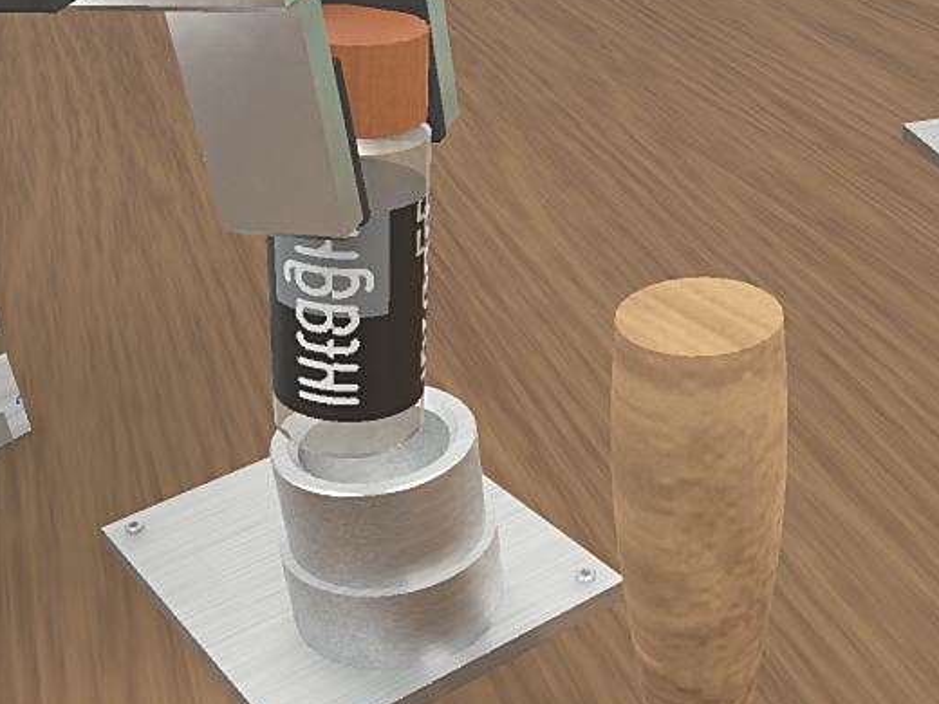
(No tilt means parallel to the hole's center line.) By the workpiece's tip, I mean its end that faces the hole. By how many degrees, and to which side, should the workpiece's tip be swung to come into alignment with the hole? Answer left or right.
8 degrees, right
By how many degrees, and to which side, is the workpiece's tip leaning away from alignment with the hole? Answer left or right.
8 degrees, left
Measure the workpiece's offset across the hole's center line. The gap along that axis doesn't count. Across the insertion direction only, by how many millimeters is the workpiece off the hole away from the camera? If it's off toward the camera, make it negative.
-24.1 mm
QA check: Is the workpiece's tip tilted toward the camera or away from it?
The tip is tilted 2° toward the camera.
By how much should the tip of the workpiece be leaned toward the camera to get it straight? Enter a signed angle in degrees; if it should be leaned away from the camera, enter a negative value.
-2°
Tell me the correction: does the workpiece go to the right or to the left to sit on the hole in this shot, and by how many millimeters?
To the right, 3.6 millimeters
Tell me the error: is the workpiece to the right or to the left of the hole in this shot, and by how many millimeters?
To the left, 3.6 millimeters
